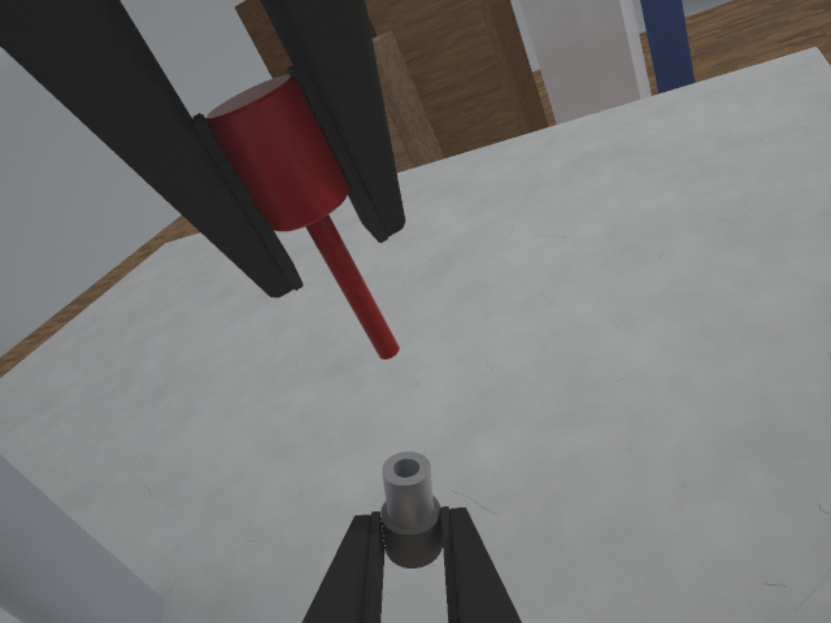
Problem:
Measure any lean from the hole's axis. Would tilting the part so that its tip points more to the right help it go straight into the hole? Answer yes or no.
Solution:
no
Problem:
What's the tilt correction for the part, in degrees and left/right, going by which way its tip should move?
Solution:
18° left
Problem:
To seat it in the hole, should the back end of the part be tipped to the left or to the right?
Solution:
right
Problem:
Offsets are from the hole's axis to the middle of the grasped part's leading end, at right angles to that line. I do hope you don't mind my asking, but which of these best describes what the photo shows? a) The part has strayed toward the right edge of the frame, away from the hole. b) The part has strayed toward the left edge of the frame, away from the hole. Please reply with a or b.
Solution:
b
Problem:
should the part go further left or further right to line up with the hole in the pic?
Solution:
further right
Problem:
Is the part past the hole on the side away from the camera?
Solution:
Yes
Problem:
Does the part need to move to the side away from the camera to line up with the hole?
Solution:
No
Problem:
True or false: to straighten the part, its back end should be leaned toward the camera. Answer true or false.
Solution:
false
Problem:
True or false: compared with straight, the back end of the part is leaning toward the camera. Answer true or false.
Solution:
true
